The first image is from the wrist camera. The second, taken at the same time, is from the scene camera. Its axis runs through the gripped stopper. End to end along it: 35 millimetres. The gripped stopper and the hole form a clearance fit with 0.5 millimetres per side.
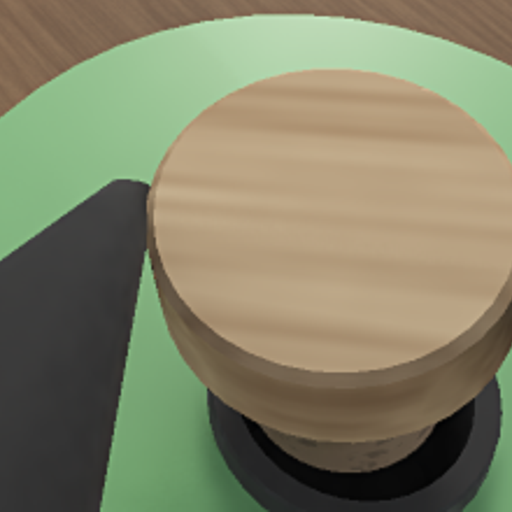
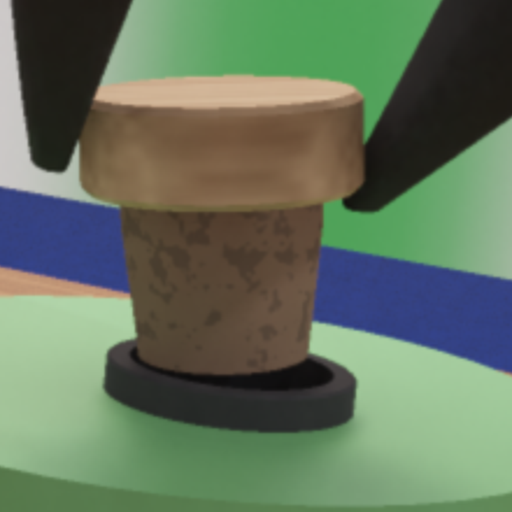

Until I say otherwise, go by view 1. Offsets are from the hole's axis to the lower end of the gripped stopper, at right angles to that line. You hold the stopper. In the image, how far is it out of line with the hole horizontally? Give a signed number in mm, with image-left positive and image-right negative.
+1.2 mm

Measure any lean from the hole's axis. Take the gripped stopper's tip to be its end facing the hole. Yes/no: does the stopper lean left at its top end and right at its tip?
yes

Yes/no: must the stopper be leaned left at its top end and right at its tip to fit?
no
